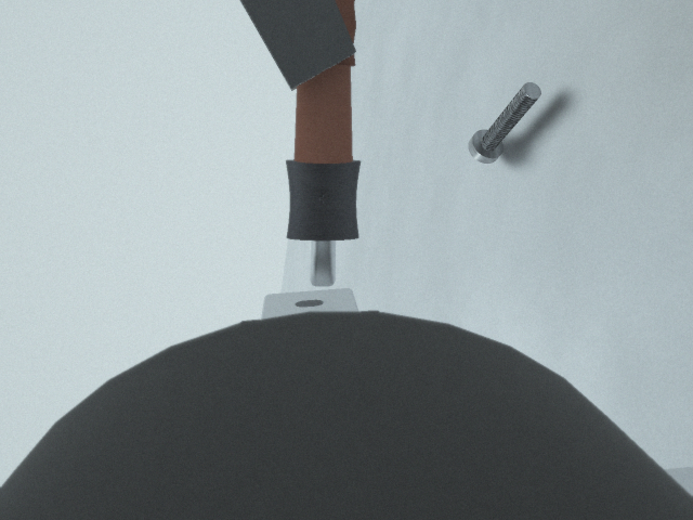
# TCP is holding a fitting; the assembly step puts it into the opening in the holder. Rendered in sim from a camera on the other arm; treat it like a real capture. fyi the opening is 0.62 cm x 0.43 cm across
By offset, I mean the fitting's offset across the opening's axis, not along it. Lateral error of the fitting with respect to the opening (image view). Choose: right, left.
Right

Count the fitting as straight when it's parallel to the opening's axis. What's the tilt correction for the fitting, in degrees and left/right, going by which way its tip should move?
4° right

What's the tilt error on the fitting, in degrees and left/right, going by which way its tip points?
4° left

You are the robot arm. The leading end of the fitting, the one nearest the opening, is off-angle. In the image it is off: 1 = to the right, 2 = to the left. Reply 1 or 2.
2
